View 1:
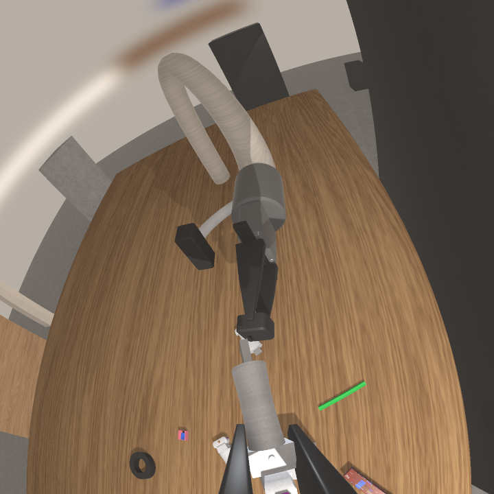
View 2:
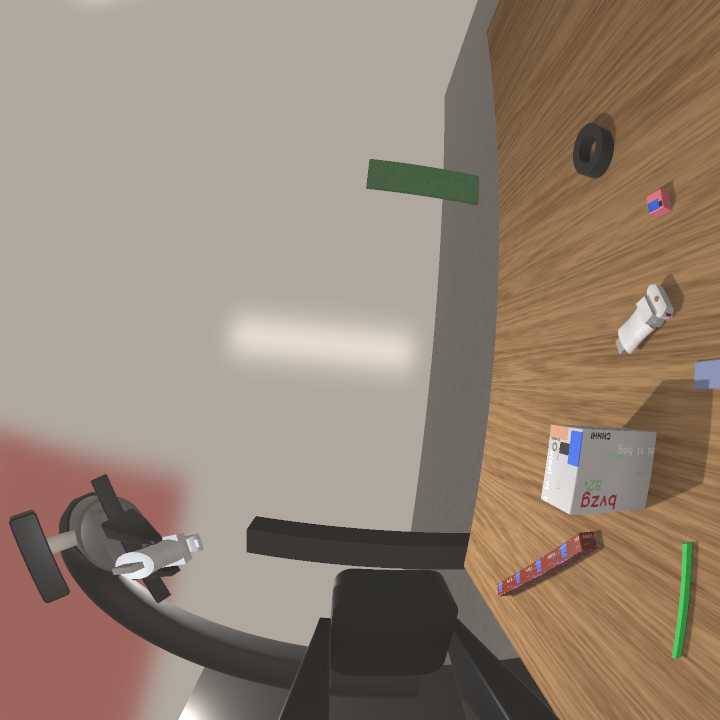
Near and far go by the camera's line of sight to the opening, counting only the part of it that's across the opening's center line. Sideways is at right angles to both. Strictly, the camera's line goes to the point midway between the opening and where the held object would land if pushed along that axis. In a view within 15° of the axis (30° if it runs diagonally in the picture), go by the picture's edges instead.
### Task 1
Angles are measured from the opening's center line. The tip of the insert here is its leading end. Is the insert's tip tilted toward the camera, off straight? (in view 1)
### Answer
Yes.
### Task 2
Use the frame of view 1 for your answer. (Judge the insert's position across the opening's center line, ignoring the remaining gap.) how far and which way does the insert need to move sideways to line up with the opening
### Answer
5 mm right
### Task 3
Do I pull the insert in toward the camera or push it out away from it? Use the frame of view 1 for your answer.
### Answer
Push it out away from the camera, 128 mm.
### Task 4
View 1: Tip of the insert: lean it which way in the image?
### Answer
Right
